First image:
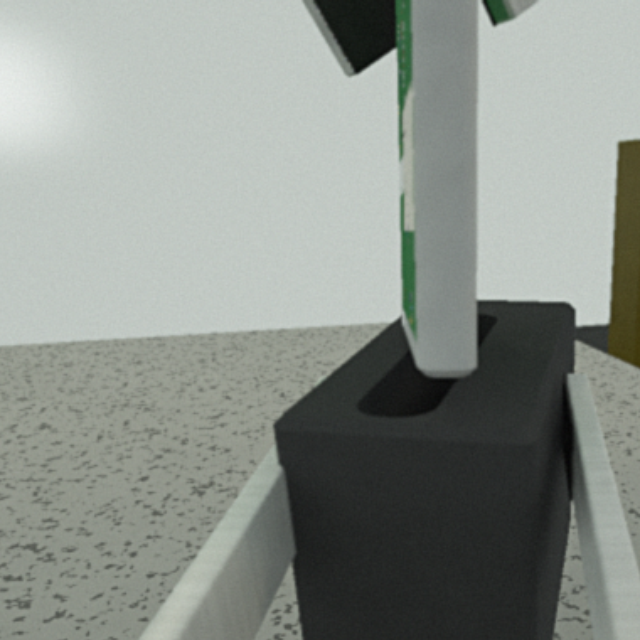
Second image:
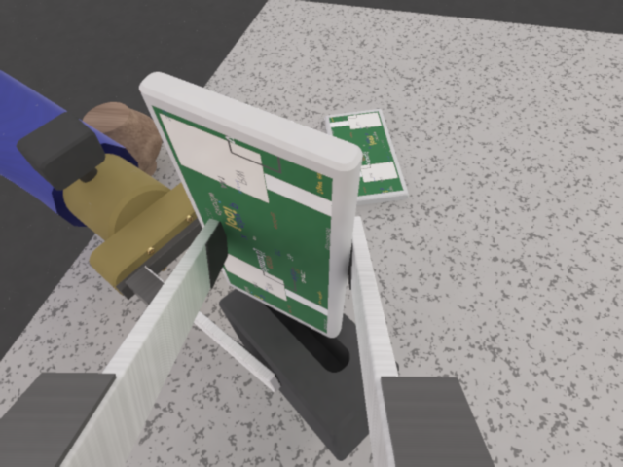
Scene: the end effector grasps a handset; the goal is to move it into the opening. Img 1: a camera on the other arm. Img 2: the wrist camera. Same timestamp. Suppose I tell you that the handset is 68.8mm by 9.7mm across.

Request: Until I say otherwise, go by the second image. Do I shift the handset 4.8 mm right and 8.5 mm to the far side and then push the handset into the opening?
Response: No. That move goes the wrong way. Swing the handset's rear end 3 degrees left and 7 degrees to the far side, pivoting on its leading end. Twist it 20 degrees clockwise, as seen from its rear end. Shift the handset 4.8 mm right and 8.5 mm to the near side. Then slide it straight in.

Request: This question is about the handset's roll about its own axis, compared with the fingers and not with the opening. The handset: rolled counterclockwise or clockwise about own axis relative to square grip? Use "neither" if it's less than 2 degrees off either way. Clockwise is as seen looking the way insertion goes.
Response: clockwise
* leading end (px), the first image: (432, 345)
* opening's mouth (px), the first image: (439, 354)
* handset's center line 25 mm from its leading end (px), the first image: (430, 219)
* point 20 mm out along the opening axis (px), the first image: (435, 263)
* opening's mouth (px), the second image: (296, 318)
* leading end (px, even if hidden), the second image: (282, 303)
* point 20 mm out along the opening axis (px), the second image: (291, 300)
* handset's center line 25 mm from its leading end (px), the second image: (278, 284)
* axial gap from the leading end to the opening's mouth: 4.9 mm
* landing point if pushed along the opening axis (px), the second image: (283, 307)
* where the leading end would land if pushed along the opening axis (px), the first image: (433, 368)
